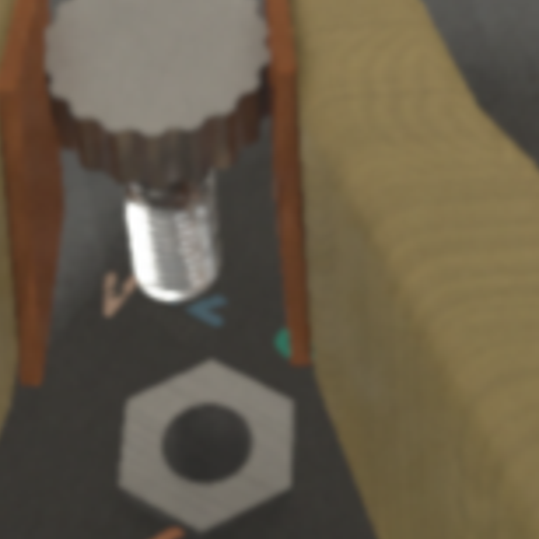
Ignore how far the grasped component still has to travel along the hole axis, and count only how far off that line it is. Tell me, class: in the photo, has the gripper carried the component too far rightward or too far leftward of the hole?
It has carried it too far leftward.
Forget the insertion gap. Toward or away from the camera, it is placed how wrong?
Too far away from the camera
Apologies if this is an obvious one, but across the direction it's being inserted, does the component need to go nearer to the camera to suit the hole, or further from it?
nearer
